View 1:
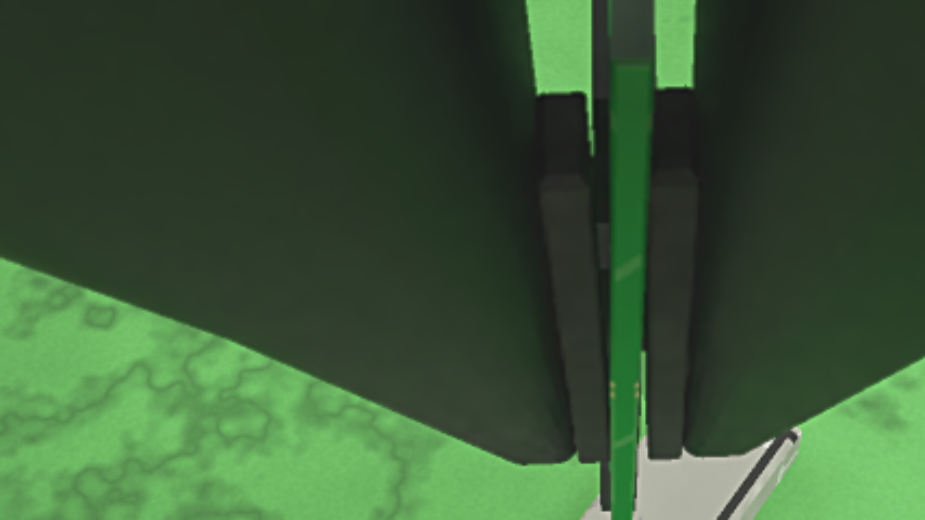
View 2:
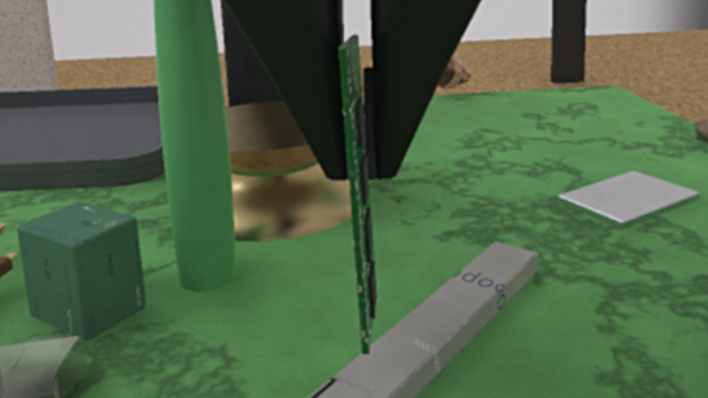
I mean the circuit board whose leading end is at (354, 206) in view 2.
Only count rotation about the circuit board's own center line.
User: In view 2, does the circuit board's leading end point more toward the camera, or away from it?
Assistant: toward

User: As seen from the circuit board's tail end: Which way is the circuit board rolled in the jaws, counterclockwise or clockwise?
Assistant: clockwise
